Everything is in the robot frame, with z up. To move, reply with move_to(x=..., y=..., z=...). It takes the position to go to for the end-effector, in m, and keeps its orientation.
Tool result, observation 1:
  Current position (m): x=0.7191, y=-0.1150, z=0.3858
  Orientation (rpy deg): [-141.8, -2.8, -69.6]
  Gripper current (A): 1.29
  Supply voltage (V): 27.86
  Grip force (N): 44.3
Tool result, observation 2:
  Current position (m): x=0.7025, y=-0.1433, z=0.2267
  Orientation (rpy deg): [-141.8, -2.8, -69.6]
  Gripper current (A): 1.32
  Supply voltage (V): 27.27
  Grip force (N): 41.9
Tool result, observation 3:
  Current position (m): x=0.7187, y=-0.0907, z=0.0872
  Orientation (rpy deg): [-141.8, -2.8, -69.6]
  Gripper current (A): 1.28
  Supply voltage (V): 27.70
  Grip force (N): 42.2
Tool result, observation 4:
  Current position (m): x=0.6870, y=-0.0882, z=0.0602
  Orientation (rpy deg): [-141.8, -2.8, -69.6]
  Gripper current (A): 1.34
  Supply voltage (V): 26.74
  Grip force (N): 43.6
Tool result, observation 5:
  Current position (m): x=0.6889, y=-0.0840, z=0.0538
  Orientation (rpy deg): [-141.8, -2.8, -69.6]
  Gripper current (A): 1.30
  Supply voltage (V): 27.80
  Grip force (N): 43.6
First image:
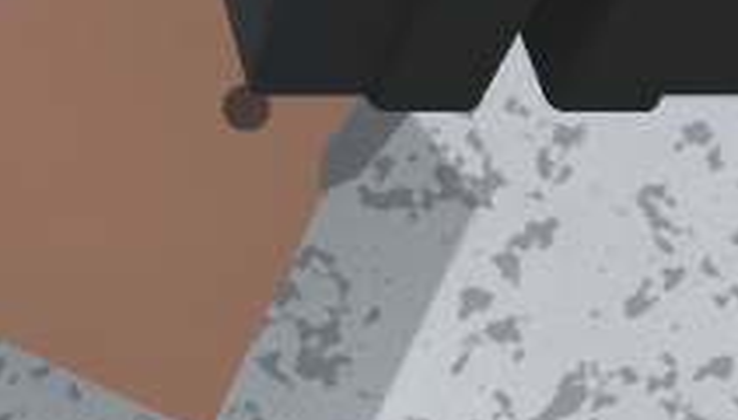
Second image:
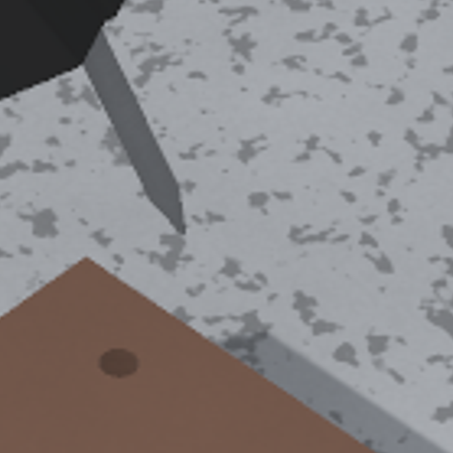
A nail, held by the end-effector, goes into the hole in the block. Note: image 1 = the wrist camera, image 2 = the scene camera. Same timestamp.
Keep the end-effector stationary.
move_to(x=0.6889, y=-0.0840, z=0.0538)

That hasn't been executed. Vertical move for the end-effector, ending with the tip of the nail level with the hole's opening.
move_to(x=0.6889, y=-0.0840, z=0.0364)
